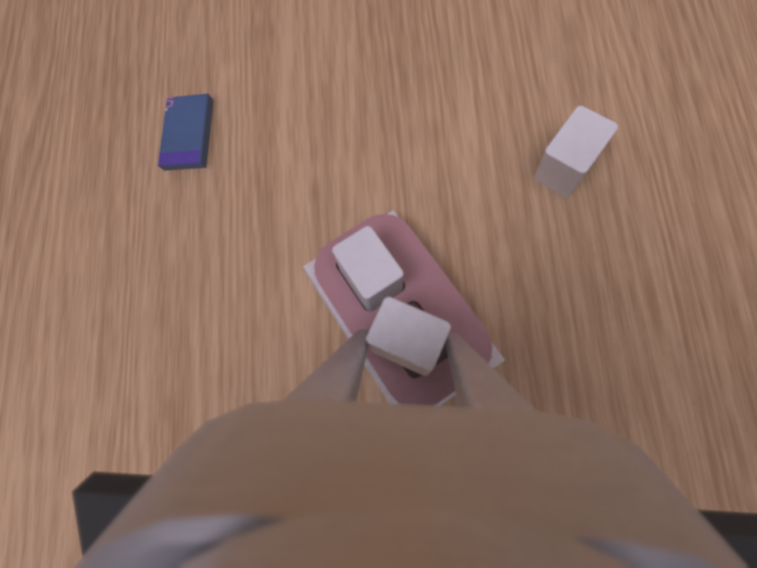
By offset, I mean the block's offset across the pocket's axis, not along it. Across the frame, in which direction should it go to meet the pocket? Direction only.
right
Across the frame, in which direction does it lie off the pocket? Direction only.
left
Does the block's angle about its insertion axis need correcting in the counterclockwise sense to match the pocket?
No.
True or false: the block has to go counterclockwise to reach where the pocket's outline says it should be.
False.
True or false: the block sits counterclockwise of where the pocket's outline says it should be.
True.
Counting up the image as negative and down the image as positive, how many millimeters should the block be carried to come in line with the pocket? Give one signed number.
-1.9 mm
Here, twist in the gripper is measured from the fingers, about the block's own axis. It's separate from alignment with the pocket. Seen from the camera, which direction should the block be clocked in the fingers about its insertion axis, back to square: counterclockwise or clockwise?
counterclockwise
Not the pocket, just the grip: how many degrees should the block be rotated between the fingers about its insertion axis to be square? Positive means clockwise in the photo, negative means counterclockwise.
-22°
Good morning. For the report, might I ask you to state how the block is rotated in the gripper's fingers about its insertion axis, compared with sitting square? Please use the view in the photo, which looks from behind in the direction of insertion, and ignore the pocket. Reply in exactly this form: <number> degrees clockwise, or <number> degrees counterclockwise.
22 degrees clockwise
